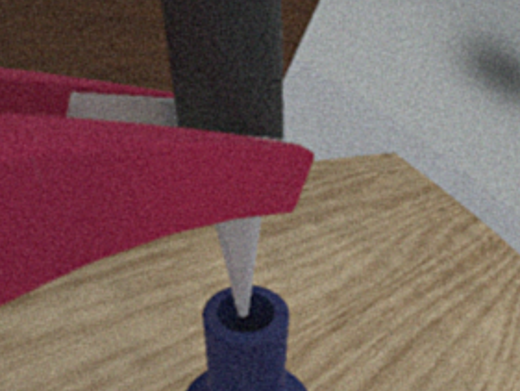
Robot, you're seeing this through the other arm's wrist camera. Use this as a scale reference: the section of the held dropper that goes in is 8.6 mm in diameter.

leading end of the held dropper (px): (242, 313)
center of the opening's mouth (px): (245, 311)
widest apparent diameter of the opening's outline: 59 px
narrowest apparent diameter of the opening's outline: 41 px
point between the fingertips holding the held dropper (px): (257, 151)
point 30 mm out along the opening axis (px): (242, 163)
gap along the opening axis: 0.2 mm
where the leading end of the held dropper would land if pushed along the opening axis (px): (242, 313)
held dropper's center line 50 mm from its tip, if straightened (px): (233, 29)
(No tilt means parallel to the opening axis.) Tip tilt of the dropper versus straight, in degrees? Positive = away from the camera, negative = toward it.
+1.8°
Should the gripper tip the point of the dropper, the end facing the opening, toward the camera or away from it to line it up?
Toward the camera
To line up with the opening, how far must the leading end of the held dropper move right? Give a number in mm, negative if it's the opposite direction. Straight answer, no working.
0.5
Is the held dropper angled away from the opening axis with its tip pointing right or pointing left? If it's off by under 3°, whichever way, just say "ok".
ok
